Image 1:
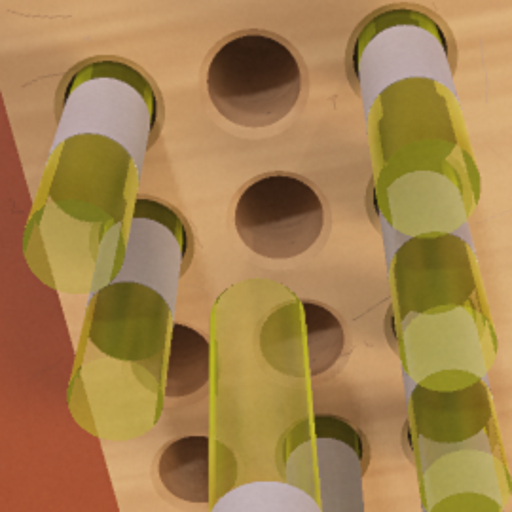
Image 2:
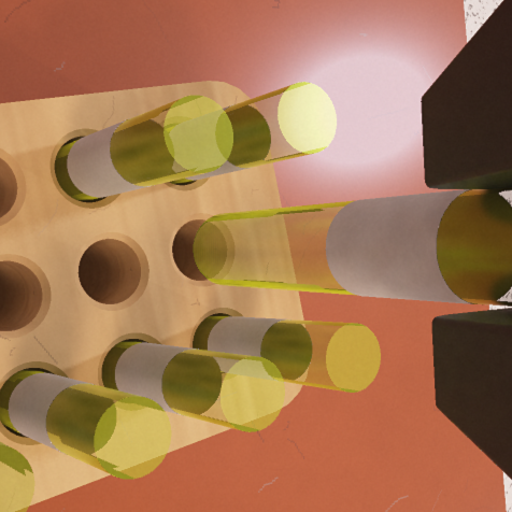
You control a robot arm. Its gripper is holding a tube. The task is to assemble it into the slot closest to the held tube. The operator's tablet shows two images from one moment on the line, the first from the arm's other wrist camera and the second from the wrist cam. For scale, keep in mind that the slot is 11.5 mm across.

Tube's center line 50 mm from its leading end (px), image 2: (447, 246)
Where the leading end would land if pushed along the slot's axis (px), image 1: (259, 195)
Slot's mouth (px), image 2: (112, 271)
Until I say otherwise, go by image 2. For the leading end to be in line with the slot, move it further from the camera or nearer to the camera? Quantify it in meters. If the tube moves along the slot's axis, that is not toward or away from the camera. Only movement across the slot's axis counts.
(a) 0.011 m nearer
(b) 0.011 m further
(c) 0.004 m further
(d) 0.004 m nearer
d
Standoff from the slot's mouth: 0.033 m
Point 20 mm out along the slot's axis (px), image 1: (279, 290)
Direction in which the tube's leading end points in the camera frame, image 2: [-0.52, -0.02, 0.86]
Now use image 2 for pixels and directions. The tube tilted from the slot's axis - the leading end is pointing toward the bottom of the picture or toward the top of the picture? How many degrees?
Up, 2 deg
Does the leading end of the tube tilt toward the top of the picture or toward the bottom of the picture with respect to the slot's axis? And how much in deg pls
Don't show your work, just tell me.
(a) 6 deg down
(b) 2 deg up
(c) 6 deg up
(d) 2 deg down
b
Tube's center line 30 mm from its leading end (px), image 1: (264, 483)
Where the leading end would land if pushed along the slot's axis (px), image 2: (130, 256)
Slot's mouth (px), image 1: (279, 221)
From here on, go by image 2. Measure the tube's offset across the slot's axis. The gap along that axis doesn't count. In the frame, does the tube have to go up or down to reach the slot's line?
It has to go down in the frame.
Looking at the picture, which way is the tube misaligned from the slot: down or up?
Up
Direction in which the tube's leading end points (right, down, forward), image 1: [-0.03, -0.63, 0.77]
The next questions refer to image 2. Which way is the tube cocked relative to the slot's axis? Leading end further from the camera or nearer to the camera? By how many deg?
Further, 4 deg
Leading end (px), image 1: (257, 315)
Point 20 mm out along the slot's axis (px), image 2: (162, 269)
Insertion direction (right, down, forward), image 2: [-0.58, 0.02, 0.81]
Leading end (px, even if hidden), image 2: (223, 249)
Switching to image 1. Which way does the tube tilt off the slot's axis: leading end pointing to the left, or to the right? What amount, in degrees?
Left, 2 deg
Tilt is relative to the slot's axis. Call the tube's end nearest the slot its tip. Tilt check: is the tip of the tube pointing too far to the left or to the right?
left
